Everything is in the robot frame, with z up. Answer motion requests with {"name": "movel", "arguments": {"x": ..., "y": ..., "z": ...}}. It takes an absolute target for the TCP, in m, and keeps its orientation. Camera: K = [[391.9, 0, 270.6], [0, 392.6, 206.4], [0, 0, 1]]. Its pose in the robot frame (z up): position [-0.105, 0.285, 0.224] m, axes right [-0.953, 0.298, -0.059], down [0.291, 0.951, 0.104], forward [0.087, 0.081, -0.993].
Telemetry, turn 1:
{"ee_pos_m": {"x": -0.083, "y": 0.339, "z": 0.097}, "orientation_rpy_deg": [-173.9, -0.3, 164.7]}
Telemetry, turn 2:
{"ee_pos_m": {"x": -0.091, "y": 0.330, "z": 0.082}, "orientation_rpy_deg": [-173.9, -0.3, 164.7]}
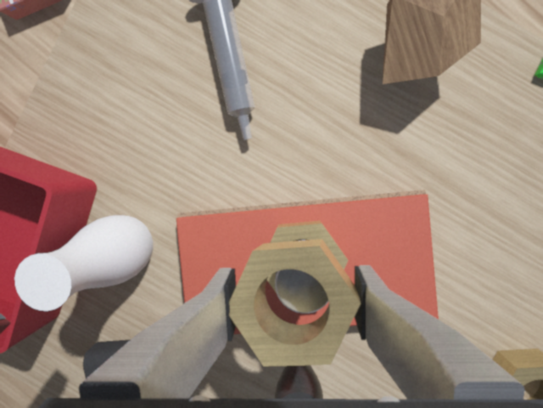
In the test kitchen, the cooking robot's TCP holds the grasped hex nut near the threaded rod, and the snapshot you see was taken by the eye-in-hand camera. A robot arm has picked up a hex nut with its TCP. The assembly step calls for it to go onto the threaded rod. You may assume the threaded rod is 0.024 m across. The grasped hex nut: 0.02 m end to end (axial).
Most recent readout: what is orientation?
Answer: [-173.9, -0.3, 164.7]

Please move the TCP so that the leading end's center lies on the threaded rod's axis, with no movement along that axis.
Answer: {"name": "movel", "arguments": {"x": -0.094, "y": 0.329, "z": 0.082}}

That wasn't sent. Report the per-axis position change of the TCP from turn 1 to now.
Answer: {"x": -0.008, "y": -0.009, "z": -0.015}

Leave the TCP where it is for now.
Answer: {"name": "movel", "arguments": {"x": -0.091, "y": 0.330, "z": 0.082}}
